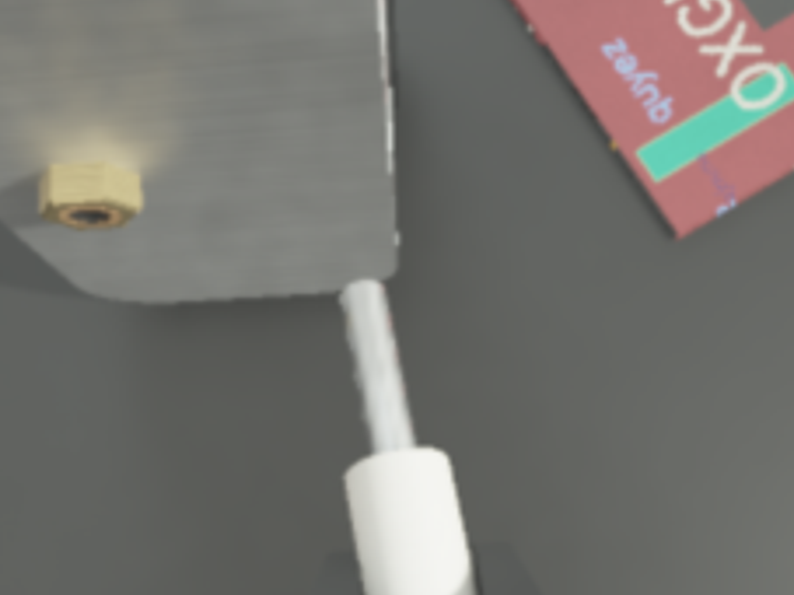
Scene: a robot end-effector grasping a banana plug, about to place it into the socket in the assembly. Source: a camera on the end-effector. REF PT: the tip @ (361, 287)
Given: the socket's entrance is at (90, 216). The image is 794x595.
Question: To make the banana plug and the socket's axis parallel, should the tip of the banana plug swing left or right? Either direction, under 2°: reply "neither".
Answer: right

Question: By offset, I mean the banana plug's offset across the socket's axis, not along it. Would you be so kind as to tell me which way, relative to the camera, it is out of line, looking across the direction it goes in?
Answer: Toward the camera

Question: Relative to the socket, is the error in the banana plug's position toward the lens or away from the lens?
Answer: Toward the lens

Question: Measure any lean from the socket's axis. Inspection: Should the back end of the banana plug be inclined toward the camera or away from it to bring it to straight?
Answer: The back end should be inclined 16° away from the camera.

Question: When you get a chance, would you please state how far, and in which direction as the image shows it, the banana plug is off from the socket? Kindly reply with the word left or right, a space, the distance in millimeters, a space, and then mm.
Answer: right 26.5 mm

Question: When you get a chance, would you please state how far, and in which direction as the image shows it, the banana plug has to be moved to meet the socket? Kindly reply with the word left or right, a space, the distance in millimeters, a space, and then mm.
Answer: left 26.5 mm

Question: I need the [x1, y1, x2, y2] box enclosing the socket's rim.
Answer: [67, 208, 112, 223]

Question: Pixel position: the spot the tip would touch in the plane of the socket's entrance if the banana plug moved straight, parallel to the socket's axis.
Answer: (355, 151)

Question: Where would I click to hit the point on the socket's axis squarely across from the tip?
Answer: (90, 335)
